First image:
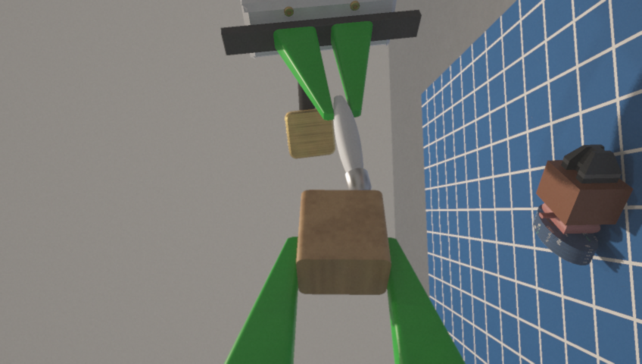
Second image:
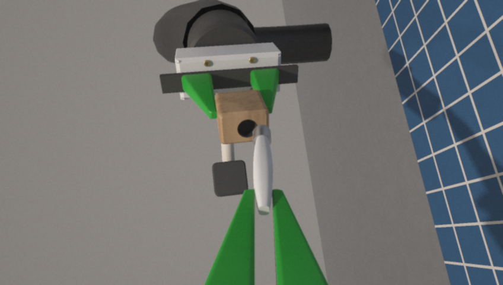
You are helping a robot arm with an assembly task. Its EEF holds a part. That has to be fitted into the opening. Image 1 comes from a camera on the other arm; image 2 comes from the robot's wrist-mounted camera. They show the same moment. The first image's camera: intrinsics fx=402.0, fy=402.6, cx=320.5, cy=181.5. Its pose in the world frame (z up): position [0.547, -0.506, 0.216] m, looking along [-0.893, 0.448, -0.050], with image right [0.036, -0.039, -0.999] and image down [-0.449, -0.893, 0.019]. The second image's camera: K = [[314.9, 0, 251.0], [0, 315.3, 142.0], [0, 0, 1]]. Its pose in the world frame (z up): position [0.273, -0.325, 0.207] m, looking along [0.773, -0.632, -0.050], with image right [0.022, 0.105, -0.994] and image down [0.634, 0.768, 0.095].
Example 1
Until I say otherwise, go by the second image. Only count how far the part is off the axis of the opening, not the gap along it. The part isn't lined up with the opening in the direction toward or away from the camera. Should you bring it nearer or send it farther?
Farther
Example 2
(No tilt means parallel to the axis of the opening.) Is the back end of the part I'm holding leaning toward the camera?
No.
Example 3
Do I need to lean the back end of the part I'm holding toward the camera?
Yes.
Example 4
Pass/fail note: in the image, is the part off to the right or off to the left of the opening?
Off to the right
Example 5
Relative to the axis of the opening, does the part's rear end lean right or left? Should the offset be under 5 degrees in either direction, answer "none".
left
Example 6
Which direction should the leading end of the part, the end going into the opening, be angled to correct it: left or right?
left
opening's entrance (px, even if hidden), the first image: (345, 205)
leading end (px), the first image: (361, 194)
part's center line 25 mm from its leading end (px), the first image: (349, 145)
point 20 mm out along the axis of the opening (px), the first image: (344, 169)
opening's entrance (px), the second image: (247, 128)
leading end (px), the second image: (261, 129)
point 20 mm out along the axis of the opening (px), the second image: (253, 147)
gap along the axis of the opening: 10 mm
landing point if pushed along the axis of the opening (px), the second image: (258, 121)
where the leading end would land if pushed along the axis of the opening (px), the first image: (362, 212)
